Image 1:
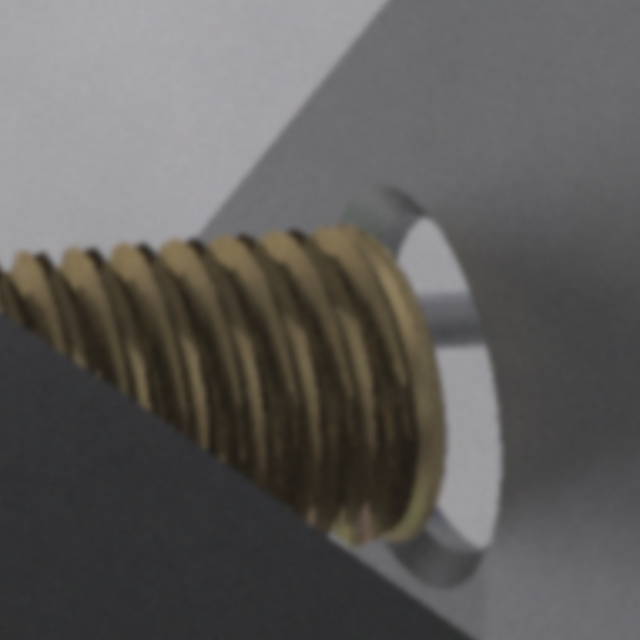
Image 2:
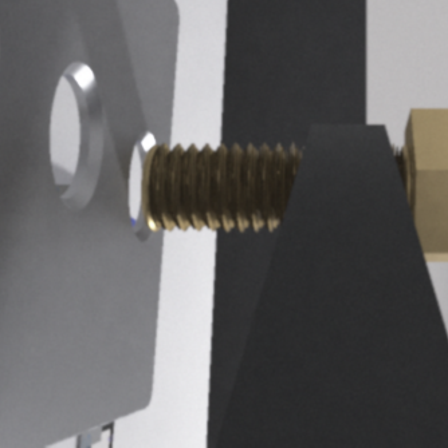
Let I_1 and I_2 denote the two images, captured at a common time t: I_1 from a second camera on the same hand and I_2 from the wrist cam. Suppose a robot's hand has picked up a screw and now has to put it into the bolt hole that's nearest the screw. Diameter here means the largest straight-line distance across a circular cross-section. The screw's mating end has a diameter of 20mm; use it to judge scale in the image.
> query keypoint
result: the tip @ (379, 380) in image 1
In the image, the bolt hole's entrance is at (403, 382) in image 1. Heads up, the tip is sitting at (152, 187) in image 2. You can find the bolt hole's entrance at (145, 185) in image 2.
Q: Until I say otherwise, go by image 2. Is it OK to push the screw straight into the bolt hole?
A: Yes. It's lined up and straight, so push it straight in.
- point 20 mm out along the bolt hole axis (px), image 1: (82, 404)
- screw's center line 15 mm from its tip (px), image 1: (138, 399)
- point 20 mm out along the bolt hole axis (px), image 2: (235, 186)
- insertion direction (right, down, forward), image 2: [-1.00, -0.01, -0.01]
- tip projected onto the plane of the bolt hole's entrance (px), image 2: (145, 187)
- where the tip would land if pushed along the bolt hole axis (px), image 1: (403, 378)
